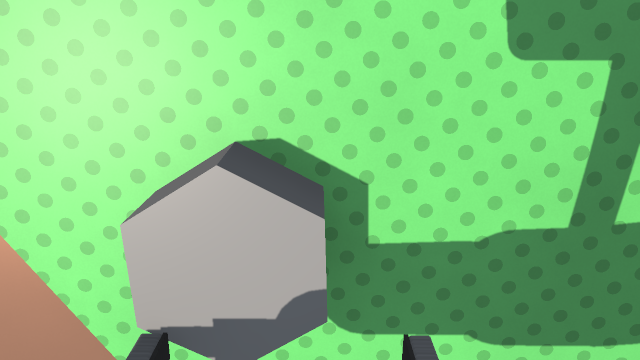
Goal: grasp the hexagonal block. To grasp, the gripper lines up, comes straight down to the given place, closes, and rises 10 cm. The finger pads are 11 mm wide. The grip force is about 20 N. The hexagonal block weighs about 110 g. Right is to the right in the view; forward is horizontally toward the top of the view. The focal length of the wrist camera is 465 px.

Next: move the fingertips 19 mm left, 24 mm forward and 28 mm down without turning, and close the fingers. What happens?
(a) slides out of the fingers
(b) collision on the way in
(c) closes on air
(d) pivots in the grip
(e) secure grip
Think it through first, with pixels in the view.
Open fingertips: (134, 244) and (342, 246)
Their height above the table: 7 mm
Way in: clear.
The fingers overlap it by 27 mm from their tips.
Width at the pads: 63 mm
Once gripped, the pads press on it head-on.
Weight: about 110 g
Center of mass: (236, 252), 2 mm horizontally from the middle of where it's gripped
The pads can hold that.
Answer: e
